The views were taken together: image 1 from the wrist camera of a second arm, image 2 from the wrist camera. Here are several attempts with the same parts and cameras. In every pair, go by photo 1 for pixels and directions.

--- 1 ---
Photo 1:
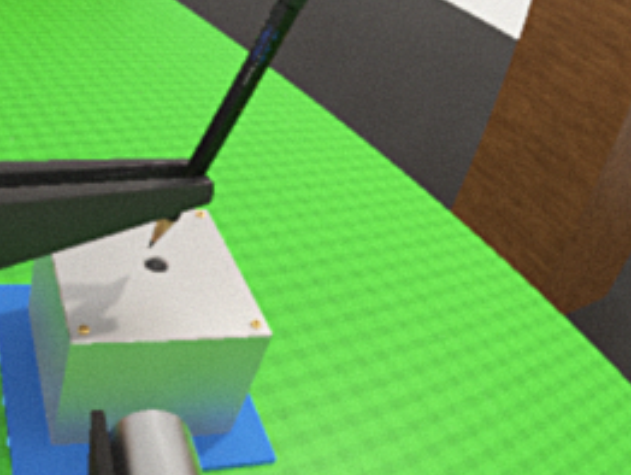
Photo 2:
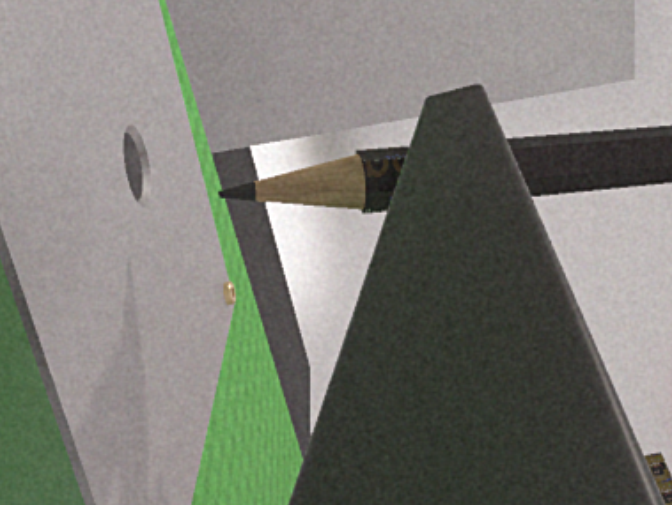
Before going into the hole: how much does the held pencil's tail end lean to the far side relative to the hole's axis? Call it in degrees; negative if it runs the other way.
-5
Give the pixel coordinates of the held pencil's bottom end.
(149, 248)

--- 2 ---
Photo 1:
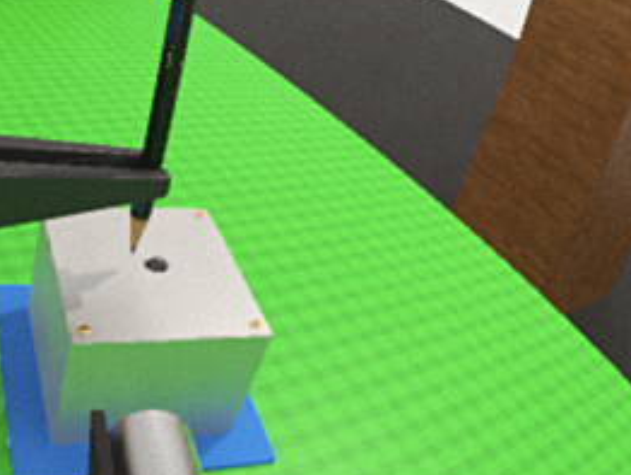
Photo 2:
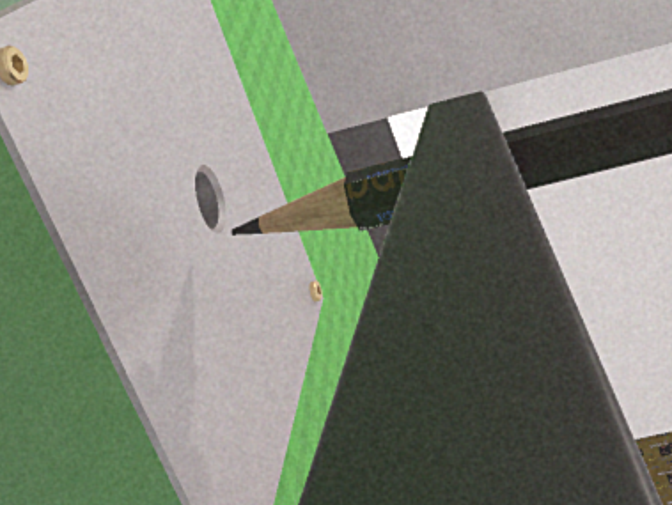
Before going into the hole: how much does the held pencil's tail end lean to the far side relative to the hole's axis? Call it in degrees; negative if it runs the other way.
0
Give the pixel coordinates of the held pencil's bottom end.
(131, 254)

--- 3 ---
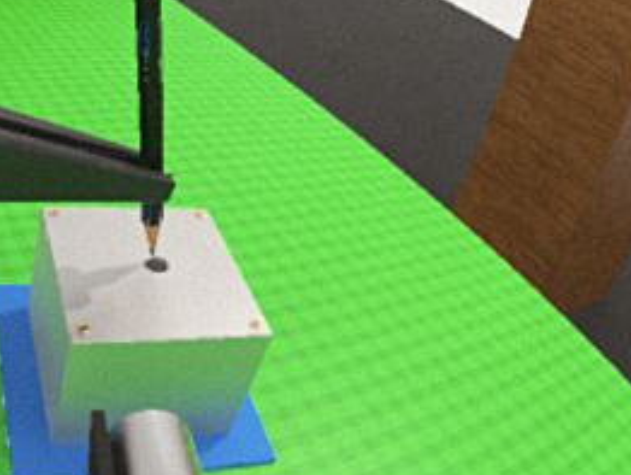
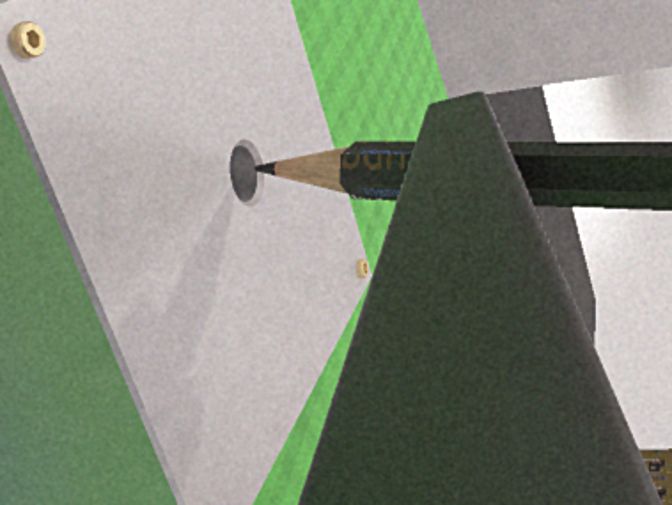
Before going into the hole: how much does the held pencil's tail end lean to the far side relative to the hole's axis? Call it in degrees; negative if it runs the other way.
-7
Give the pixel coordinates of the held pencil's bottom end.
(152, 256)
